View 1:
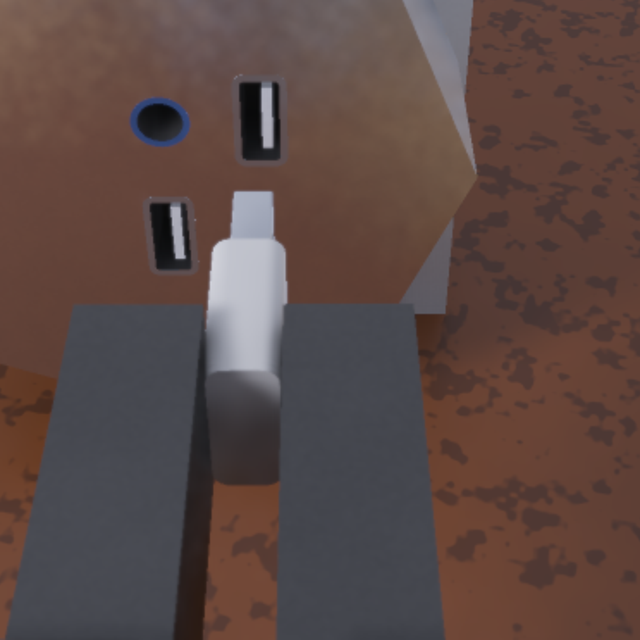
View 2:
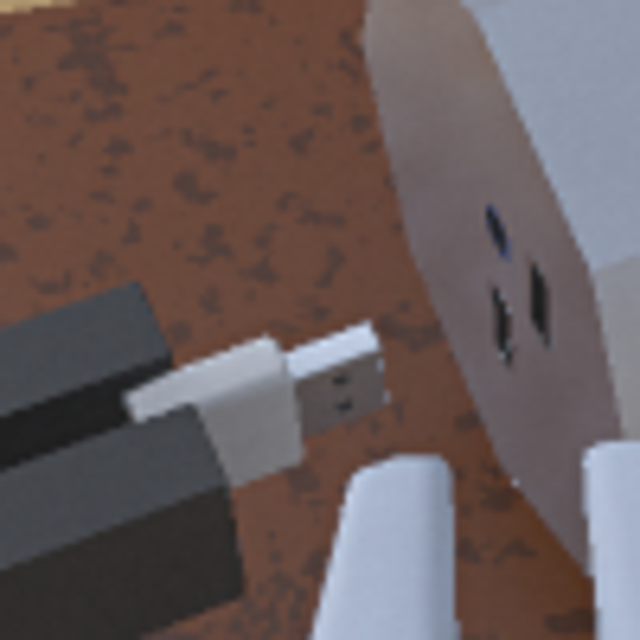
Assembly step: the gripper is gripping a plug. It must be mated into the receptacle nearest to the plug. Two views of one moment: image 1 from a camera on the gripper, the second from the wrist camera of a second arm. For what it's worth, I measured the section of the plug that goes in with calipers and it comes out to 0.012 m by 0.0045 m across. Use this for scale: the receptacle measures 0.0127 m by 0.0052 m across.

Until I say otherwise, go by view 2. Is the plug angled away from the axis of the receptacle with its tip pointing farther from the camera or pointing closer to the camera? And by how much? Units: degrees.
0°
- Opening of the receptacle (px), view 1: [260, 121]
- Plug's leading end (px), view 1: [254, 229]
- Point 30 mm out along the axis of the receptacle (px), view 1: [252, 273]
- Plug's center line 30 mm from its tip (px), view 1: [245, 421]
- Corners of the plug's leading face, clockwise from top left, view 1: [233, 190], [272, 190], [274, 267], [238, 267]
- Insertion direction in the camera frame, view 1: [0.01, -0.64, 0.77]
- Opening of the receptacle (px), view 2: [539, 303]
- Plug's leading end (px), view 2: [378, 364]
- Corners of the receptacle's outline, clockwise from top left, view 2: [529, 257], [547, 286], [549, 349], [532, 320]
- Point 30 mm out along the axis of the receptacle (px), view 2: [321, 386]
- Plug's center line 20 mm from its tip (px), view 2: [227, 421]
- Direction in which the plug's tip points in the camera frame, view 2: [0.90, -0.29, 0.31]
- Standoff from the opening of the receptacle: 22 mm
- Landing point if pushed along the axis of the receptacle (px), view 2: [539, 303]
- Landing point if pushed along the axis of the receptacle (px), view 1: [260, 121]
